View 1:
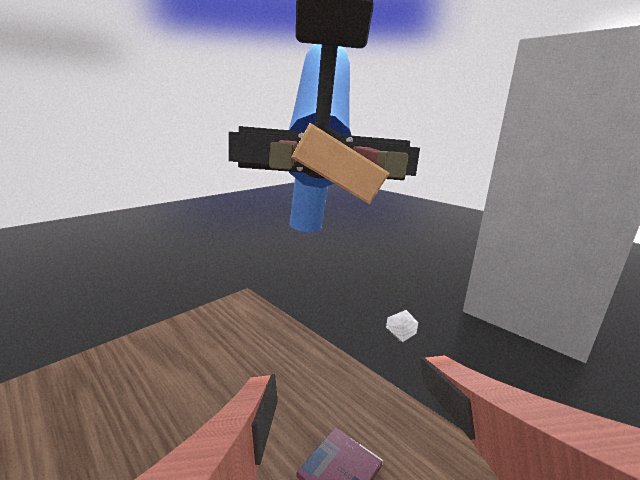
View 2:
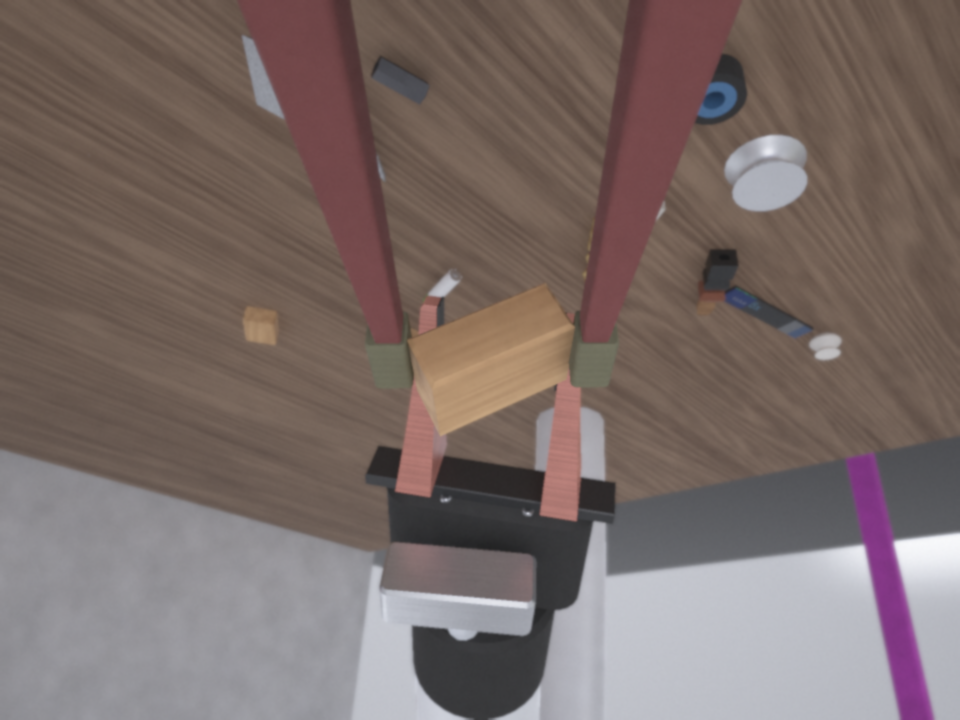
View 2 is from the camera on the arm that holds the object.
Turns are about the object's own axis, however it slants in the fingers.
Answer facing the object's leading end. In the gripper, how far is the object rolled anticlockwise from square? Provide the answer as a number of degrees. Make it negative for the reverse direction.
-26
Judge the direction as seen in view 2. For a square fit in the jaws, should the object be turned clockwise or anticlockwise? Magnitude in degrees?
26° clockwise
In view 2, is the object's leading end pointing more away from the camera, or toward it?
Away
